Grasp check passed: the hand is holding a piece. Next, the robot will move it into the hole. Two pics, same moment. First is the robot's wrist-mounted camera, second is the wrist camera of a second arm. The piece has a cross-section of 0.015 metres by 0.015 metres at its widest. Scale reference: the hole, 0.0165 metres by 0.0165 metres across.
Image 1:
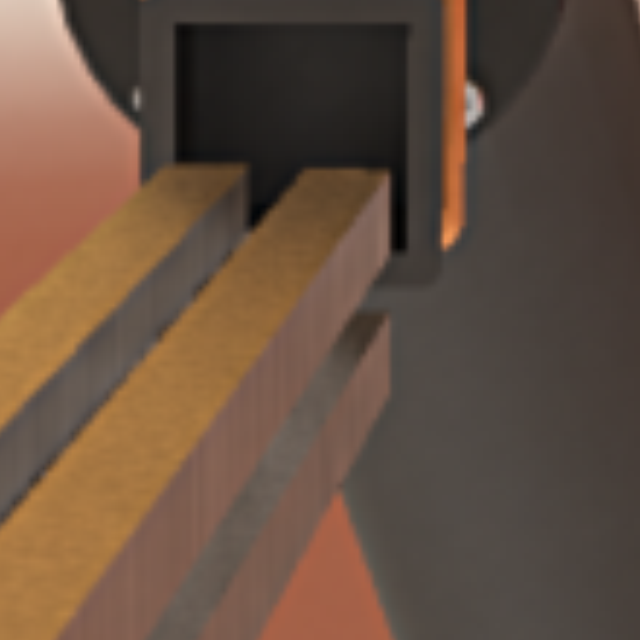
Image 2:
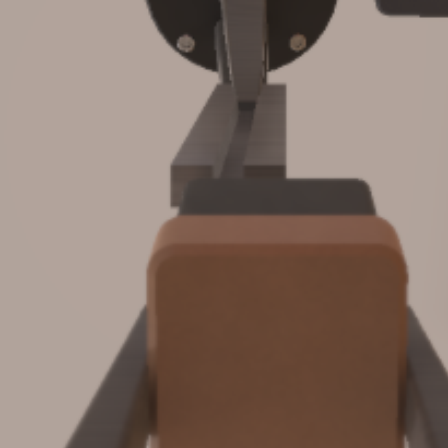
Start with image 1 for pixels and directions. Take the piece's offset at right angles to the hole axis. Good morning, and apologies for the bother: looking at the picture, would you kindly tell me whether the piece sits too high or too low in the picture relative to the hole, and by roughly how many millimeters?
Too low, by 6 mm

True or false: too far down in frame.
True

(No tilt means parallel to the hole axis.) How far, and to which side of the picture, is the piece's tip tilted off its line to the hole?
5.2° to the right
